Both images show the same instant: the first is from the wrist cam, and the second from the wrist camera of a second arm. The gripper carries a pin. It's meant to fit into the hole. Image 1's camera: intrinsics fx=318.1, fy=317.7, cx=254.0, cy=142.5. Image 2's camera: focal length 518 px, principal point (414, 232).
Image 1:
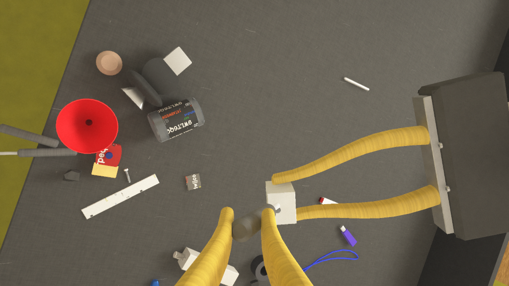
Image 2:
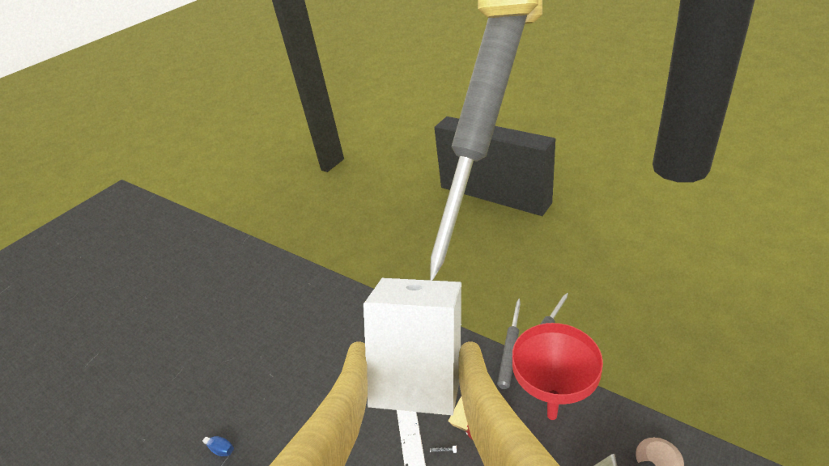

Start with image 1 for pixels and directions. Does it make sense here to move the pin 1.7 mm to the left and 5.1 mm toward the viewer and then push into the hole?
Not yet. That move goes the wrong way. Tilt the pin's back end 11° to the right and 17° away from the viewer, pivoting on its tip. Move the pin 1.7 mm to the left and 5.1 mm away from the viewer. Then push it straight in.
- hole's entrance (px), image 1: (277, 210)
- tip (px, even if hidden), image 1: (278, 204)
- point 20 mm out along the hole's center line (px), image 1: (279, 221)
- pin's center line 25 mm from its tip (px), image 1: (272, 209)
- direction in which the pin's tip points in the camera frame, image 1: [0.25, 0.07, 0.97]
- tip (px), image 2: (431, 280)
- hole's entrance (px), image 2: (414, 287)
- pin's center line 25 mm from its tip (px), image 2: (455, 197)
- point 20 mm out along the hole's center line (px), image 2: (413, 221)
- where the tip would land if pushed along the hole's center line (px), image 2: (431, 289)
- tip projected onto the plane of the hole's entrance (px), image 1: (278, 203)
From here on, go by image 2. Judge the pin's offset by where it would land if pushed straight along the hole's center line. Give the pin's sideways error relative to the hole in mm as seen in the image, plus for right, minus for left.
+5.0 mm
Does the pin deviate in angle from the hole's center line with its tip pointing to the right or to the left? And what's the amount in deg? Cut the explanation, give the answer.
17° left
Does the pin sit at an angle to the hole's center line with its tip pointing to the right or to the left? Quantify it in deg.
17° left
